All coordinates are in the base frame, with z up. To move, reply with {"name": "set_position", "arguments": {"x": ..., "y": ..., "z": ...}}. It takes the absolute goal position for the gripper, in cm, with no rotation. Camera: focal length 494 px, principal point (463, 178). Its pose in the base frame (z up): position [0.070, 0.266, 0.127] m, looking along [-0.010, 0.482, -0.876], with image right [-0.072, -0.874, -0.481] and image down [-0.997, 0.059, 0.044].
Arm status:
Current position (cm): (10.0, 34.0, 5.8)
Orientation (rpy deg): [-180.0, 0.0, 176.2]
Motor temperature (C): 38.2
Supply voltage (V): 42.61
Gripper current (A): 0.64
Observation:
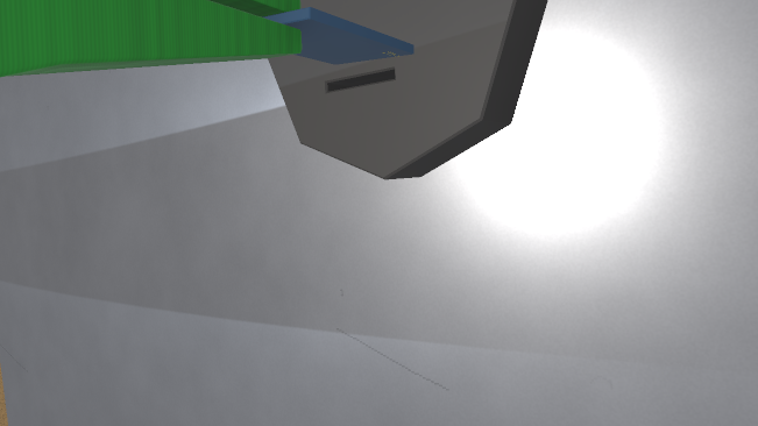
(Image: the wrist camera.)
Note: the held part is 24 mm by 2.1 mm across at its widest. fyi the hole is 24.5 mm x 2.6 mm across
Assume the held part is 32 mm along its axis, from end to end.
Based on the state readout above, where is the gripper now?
(10.0, 34.0, 5.8)
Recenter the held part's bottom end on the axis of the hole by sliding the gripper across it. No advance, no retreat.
{"name": "set_position", "arguments": {"x": 9.8, "y": 35.6, "z": 5.8}}
